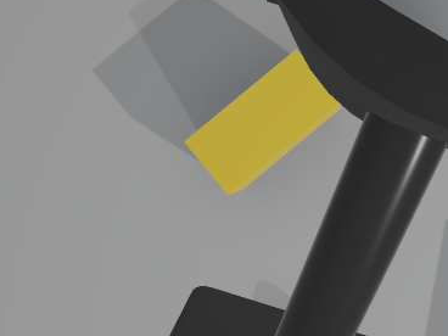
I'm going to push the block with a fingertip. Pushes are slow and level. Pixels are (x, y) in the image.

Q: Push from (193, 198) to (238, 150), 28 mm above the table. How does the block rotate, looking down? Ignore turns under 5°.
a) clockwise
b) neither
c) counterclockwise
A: b
